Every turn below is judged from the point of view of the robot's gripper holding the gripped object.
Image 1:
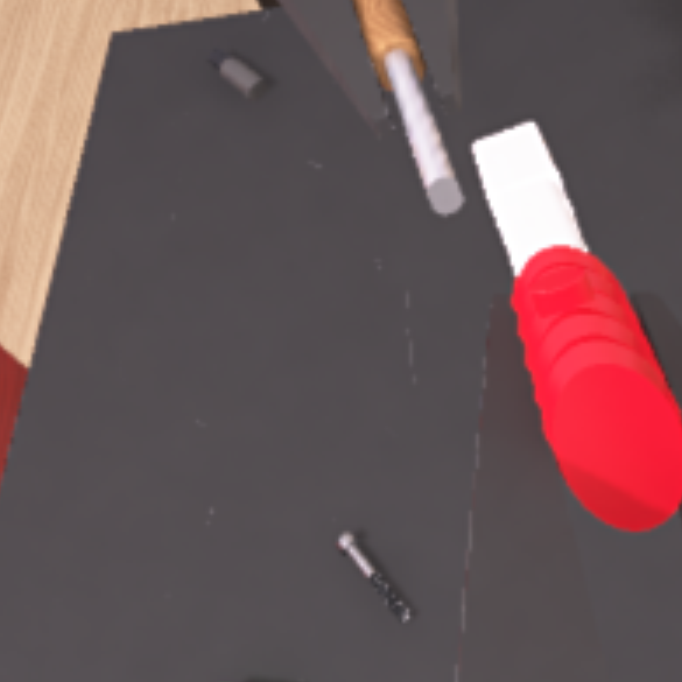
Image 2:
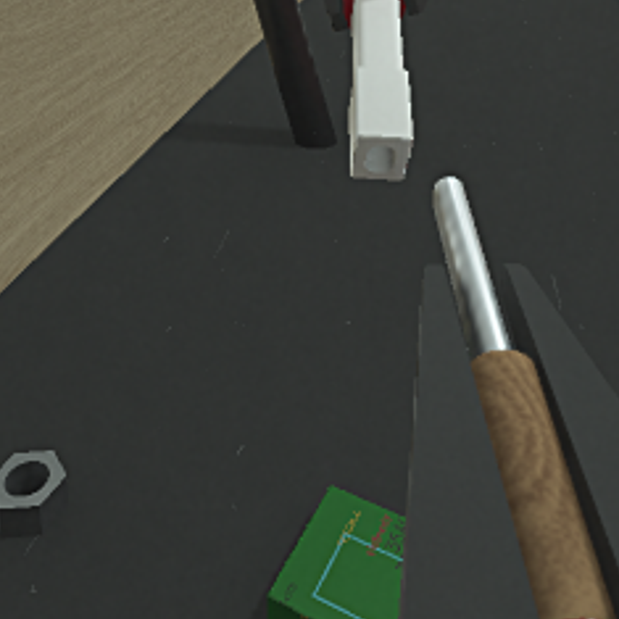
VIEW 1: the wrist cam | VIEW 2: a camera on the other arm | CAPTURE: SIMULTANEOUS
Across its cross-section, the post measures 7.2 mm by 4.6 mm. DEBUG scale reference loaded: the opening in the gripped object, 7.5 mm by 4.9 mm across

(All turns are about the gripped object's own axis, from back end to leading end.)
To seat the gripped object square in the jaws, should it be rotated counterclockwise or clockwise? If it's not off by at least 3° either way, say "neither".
clockwise

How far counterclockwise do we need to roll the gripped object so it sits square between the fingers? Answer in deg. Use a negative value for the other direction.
-22
